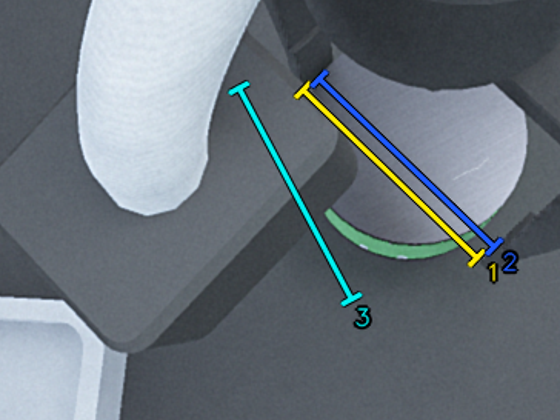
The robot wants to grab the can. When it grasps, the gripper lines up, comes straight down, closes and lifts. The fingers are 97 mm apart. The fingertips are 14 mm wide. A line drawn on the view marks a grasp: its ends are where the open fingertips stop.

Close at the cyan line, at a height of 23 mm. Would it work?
No.
